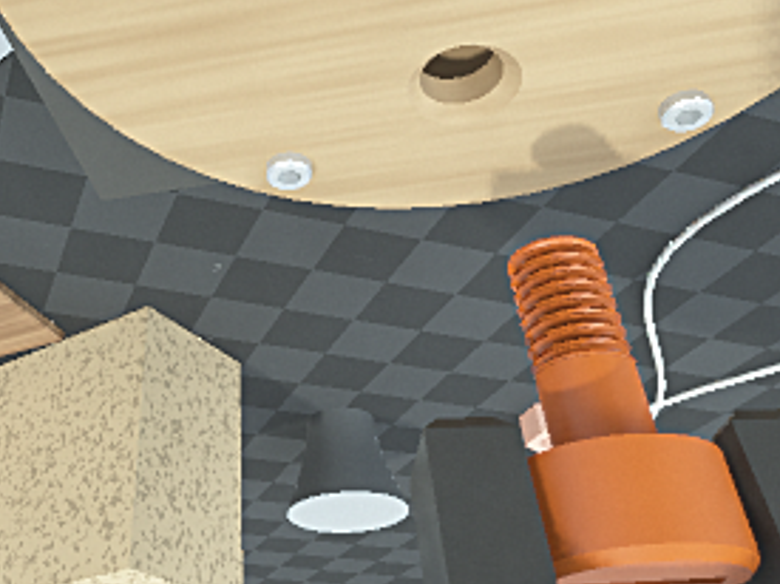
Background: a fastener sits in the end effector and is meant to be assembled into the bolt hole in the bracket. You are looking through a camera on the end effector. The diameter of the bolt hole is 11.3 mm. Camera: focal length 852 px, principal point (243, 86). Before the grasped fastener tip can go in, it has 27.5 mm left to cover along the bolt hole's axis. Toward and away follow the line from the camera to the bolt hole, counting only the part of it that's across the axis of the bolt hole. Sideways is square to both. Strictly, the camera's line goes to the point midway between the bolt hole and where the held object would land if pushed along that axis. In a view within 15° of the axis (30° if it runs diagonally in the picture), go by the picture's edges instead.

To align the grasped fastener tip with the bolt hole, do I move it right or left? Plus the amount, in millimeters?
4.3 mm left

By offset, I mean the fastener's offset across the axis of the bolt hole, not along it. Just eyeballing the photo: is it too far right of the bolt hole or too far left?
It's too far right.

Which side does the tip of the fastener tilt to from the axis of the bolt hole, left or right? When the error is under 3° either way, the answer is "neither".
neither

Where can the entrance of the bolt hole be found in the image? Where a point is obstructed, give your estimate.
(464, 86)

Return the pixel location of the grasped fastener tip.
(551, 257)

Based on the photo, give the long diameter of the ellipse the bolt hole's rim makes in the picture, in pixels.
87

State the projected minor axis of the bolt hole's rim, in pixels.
56

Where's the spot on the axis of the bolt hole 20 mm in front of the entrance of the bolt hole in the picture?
(496, 208)

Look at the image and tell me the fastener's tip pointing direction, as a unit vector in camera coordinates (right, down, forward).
[-0.01, -0.75, 0.66]

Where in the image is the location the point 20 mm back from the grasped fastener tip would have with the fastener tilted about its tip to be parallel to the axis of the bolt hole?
(607, 440)

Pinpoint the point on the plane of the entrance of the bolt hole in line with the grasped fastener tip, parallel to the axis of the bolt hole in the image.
(497, 80)
